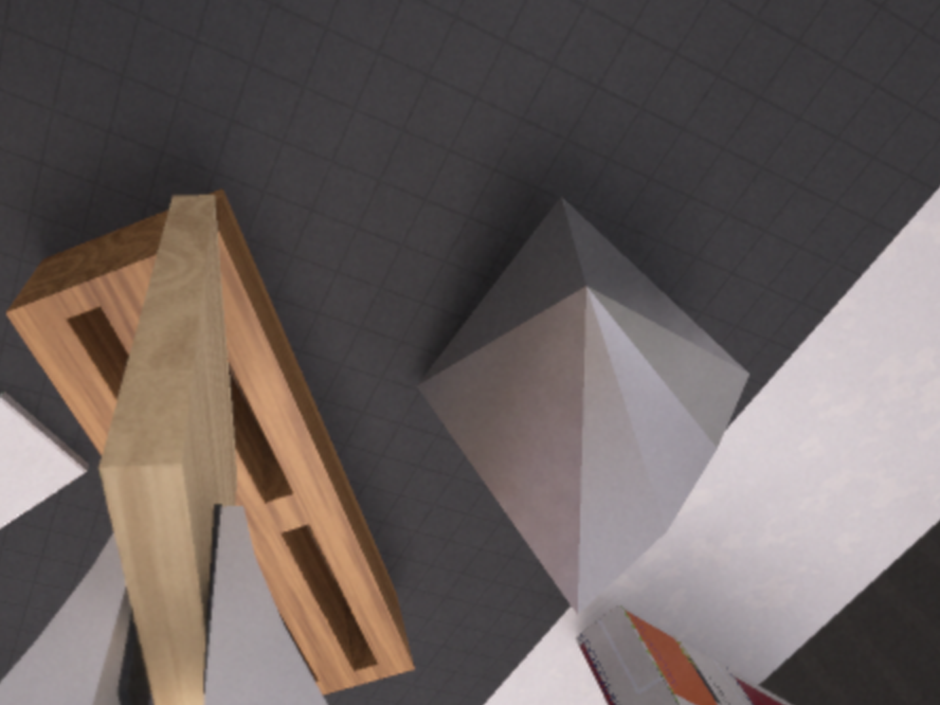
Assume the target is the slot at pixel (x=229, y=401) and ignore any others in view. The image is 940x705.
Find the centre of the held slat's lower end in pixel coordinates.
[209, 350]
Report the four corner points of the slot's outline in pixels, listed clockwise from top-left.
[150, 287], [185, 274], [293, 493], [264, 503]
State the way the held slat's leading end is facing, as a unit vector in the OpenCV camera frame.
[-0.06, -0.56, 0.83]
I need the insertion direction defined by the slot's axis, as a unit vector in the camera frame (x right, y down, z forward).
[-0.06, -0.52, 0.85]
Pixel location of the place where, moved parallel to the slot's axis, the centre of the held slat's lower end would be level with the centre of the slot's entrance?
[211, 324]
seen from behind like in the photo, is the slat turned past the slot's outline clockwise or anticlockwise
clockwise
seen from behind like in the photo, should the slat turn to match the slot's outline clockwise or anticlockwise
anticlockwise
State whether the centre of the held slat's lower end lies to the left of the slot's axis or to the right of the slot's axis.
Left
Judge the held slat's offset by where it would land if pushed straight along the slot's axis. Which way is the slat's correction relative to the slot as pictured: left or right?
Right
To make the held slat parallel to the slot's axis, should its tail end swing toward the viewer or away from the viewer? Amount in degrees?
Toward, 2 degrees
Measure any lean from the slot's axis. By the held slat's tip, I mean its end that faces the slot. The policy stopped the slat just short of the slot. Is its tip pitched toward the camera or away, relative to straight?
Its tip is pitched toward the camera.
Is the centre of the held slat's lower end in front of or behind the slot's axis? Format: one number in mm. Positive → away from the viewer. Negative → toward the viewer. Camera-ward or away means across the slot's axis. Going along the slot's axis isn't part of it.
-18
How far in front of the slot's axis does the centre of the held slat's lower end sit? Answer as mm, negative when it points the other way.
18
